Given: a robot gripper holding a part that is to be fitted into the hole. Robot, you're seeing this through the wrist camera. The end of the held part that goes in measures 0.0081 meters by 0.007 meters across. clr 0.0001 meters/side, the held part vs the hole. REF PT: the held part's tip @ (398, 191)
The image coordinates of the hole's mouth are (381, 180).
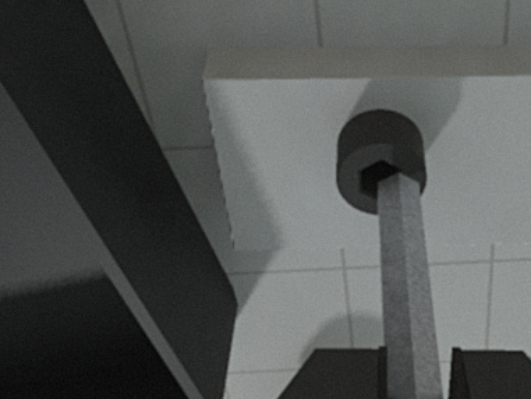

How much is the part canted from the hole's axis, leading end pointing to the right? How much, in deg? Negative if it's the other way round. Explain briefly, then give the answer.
Leading end at (398, 191)
30 mm back along its center line: (406, 299)
If it were straight, that would be at (405, 313)
The difference has a component of 1.1 px to the right
At about 6.89 px/mm, that's 1.1 / 6.89 = 0.2 mm
Its rear end leans asin(0.2 / 30) = 0° that way
Final answer: 0
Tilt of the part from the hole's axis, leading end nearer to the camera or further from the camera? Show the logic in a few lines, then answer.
Leading end at (398, 191)
30 mm back along its center line: (406, 299)
If it were straight, that would be at (405, 313)
The difference has a component of 13.7 px nearer to the camera
At about 4.9 px/mm, that's 13.7 / 4.9 = 2.8 mm
Its rear end leans asin(2.8 / 30) = 5° that way, so its leading end points further from the camera
Final answer: further
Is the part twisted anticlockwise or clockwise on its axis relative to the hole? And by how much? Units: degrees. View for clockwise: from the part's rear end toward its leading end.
2° clockwise
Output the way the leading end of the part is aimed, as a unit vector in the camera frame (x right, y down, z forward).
[-0.07, -0.61, 0.79]
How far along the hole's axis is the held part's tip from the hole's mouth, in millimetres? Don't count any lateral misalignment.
3.5 mm
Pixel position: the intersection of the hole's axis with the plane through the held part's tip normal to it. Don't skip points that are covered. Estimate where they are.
(382, 192)
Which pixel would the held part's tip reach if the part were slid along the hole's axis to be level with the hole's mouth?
(397, 179)
